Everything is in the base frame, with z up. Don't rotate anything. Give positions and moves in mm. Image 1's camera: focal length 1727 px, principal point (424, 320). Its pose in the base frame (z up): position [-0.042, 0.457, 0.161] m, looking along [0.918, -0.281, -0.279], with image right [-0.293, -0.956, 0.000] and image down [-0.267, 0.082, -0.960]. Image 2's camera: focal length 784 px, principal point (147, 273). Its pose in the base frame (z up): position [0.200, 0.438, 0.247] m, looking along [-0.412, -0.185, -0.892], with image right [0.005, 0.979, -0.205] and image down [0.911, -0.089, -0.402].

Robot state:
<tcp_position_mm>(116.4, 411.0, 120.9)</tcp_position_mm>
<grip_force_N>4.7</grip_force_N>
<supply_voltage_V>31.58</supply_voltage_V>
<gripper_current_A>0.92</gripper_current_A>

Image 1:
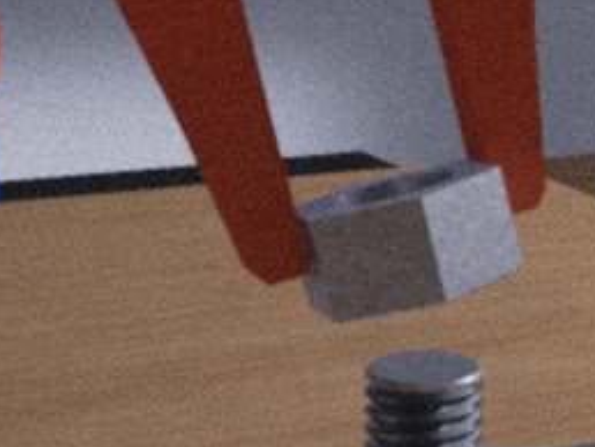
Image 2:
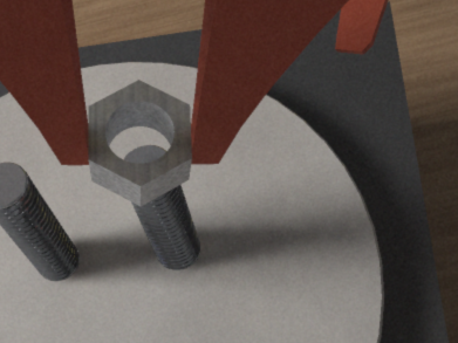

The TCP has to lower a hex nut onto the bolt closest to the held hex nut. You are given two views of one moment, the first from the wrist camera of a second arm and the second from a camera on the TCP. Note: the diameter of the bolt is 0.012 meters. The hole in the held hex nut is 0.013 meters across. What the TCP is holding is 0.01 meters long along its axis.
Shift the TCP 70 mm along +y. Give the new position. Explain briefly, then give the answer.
Now at (116.4, 411.0, 120.9)
Move by (0.0, 70.0, 0.0)
x: 116.4 + 0.0 = 116.4
y: 411.0 + 70.0 = 481.0
z: 120.9 + 0.0 = 120.9
Answer: (116.4, 481.0, 120.9)
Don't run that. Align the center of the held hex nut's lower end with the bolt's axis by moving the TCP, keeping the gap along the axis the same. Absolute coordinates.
(114.6, 410.6, 120.9)
